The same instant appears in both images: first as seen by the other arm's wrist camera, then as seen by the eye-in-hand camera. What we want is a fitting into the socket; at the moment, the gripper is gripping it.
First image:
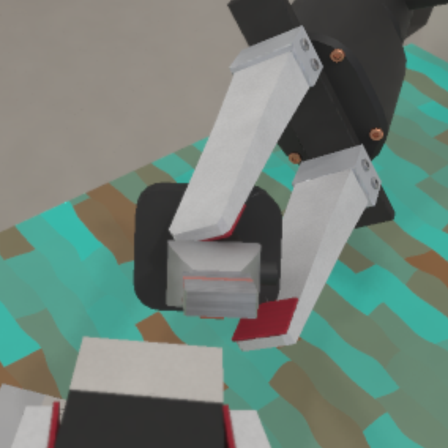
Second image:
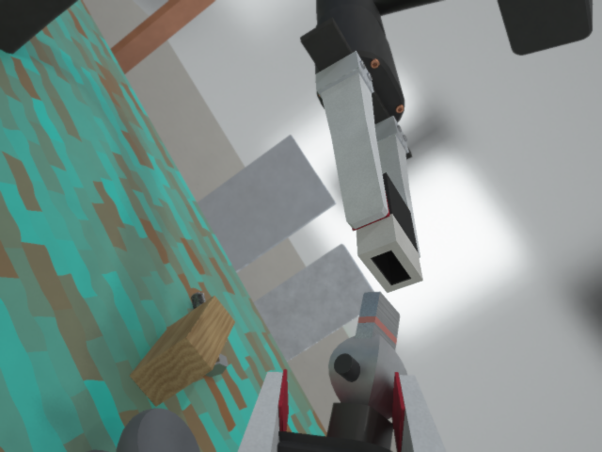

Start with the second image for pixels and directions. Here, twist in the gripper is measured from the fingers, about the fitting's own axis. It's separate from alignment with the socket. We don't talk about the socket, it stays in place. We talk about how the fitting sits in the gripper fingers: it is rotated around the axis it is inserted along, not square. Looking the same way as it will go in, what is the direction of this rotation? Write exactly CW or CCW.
CCW
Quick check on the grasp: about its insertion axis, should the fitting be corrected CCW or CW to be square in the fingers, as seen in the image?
CW
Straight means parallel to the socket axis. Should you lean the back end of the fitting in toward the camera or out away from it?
toward
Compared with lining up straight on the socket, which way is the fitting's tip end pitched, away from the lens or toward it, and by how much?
Toward the lens, 9°
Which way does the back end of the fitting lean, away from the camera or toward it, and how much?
Away from the camera, 9 degrees.
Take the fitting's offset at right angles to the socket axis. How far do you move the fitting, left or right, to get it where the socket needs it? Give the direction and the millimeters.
4.6 mm right
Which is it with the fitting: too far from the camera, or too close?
Too close to the camera, 13.0 mm.
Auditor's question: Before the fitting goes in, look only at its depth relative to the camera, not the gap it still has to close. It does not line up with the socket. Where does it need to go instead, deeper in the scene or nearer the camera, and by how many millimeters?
Deeper in the scene, 13.0 mm
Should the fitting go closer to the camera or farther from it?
Farther
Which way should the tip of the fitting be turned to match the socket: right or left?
Left
